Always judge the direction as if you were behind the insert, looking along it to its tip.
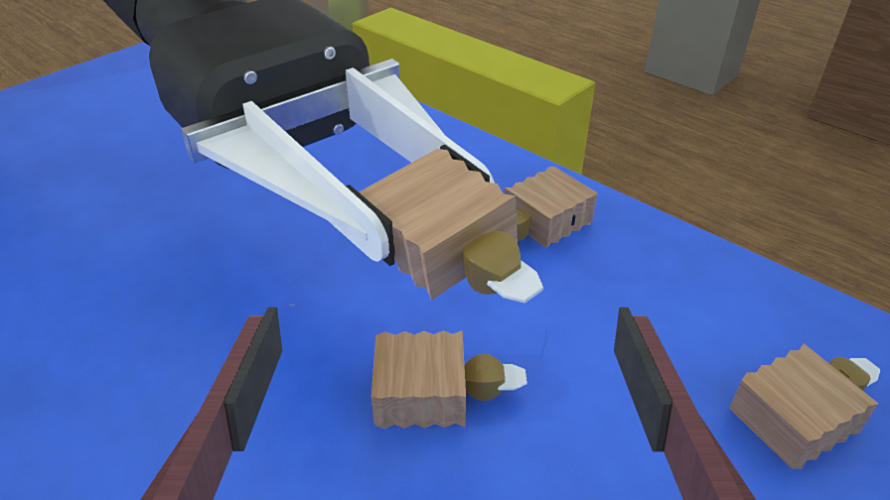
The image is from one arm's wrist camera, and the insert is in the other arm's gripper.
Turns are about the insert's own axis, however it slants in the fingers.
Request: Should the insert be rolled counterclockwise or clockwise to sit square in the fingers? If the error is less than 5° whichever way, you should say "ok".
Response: counterclockwise
